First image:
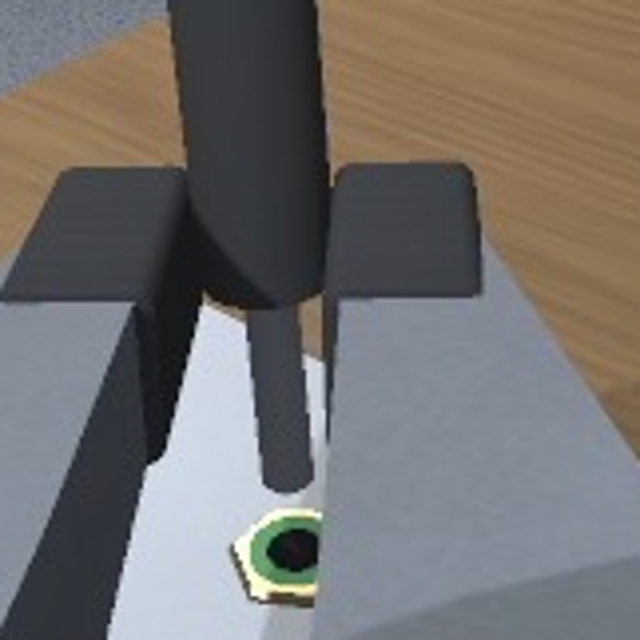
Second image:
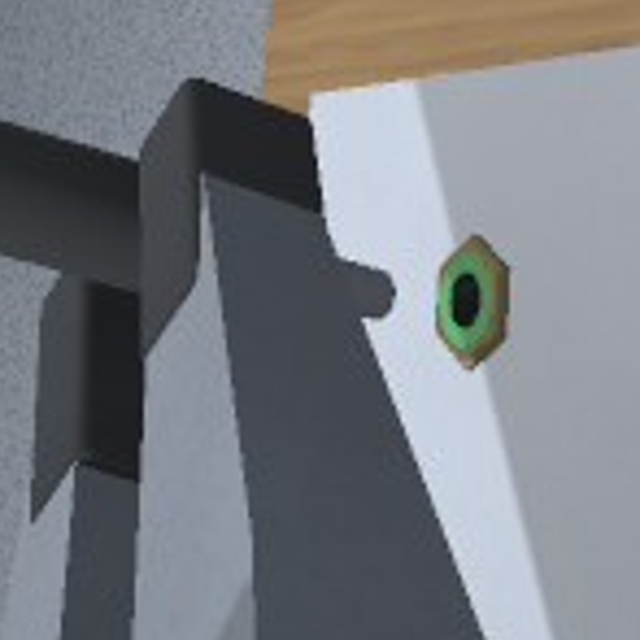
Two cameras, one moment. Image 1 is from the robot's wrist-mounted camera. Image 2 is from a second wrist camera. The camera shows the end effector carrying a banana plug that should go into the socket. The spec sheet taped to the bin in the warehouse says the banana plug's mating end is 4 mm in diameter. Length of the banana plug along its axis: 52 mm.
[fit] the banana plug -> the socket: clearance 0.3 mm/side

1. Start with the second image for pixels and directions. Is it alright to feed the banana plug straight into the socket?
No. Tilt the banana plug's tail end 4 deg down in the image and 6 deg closer to the camera, pivoting on its leading end. Move the banana plug 1.1 mm up in the image and 1.0 mm farther from the camera. Then slide it straight in.
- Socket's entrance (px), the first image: (296, 550)
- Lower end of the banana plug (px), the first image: (288, 483)
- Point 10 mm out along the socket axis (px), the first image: (289, 454)
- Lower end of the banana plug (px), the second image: (387, 297)
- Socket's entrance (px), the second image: (465, 300)
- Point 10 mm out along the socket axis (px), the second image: (368, 279)
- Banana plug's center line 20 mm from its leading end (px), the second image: (173, 236)
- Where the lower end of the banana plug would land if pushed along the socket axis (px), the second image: (470, 314)
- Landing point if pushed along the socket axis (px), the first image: (294, 564)
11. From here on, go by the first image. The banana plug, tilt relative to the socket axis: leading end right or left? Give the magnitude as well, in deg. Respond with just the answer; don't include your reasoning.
1 deg right
